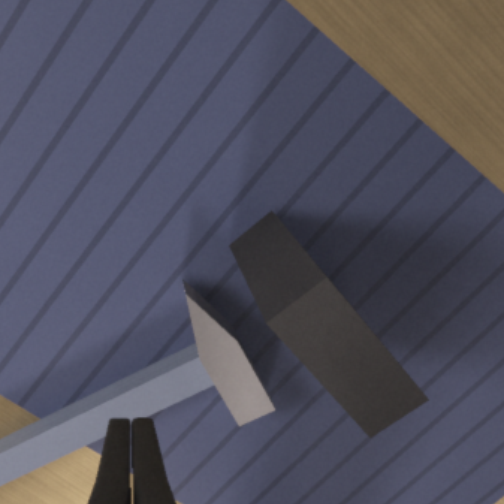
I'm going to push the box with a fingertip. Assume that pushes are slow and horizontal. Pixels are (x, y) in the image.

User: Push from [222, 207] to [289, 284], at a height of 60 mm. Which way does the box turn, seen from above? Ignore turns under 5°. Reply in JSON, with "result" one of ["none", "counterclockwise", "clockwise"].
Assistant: {"result": "none"}
